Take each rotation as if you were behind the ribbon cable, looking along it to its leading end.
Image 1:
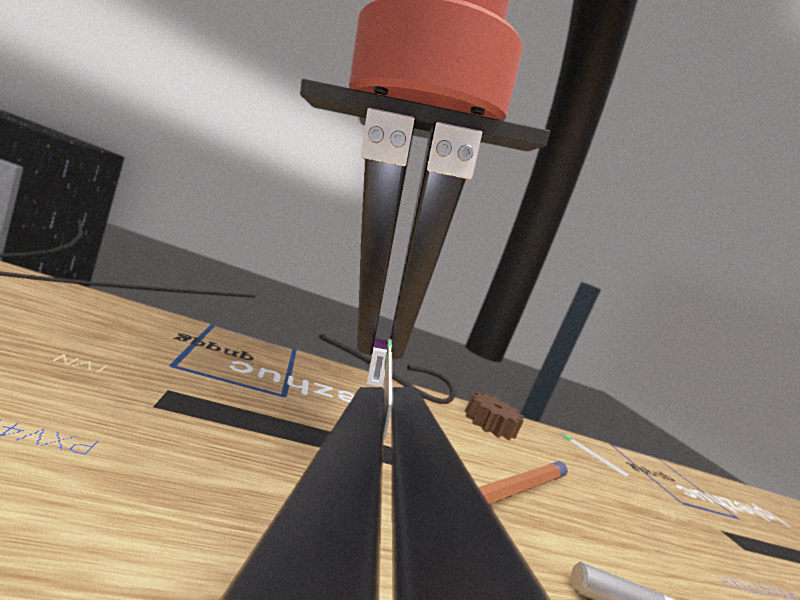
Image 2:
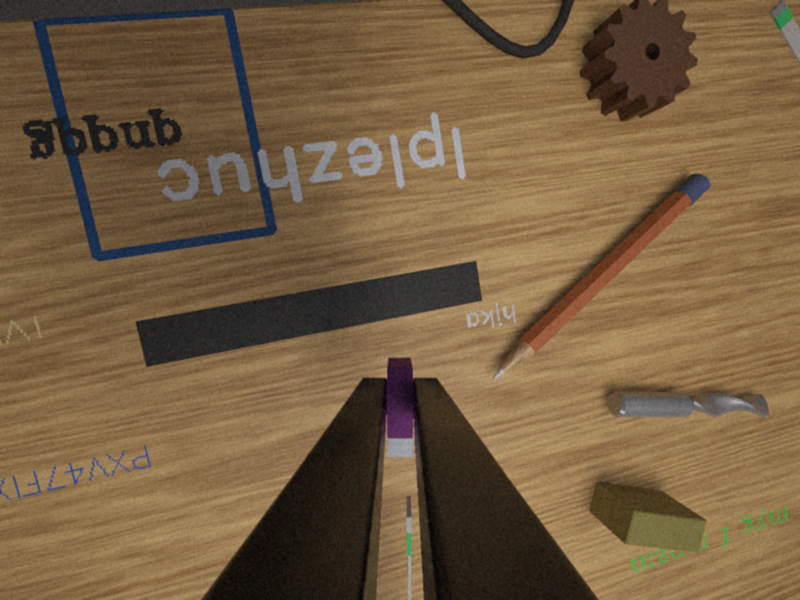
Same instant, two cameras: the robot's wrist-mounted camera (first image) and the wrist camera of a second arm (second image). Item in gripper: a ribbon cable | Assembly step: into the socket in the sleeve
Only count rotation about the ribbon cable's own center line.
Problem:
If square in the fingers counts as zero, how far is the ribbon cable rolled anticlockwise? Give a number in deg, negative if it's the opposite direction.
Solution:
-9
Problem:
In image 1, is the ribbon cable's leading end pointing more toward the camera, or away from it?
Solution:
Away
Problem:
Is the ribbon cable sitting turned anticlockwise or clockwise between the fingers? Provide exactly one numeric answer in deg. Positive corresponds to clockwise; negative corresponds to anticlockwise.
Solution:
9
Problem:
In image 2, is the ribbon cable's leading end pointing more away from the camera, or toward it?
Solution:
Toward
